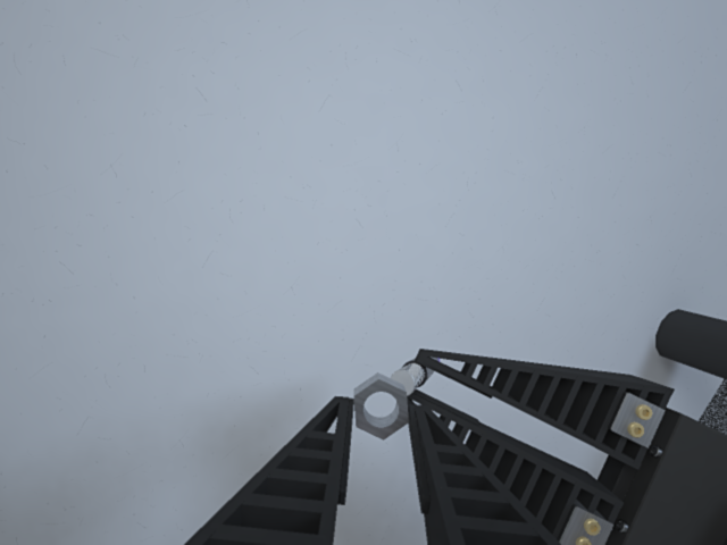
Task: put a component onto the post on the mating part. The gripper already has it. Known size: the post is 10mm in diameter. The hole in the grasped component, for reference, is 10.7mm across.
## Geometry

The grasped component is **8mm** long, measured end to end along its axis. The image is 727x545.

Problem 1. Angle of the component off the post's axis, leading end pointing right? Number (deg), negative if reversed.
-15
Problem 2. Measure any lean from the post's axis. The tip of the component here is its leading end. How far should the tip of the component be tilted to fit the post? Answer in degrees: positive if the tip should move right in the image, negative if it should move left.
+15°
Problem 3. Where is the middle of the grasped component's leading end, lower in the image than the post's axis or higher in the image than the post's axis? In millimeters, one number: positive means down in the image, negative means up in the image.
3
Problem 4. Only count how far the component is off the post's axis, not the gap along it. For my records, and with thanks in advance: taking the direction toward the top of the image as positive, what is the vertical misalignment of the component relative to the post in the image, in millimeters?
-3 mm
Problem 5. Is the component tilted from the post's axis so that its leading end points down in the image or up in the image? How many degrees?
8° up
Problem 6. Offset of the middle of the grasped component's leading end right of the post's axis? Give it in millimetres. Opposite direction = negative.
-4
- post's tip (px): (401, 383)
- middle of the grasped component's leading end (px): (379, 400)
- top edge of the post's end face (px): (401, 370)
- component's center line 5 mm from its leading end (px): (380, 405)
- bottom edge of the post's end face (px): (402, 396)
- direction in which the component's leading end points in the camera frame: [0.00, 0.02, 1.00]
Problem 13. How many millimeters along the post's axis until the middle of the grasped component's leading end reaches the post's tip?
Can't tell exactly when looking along the axis: probably 7 to 23 mm. A look from the side would help.
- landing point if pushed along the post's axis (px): (391, 391)
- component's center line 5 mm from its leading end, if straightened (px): (376, 403)
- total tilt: 17°
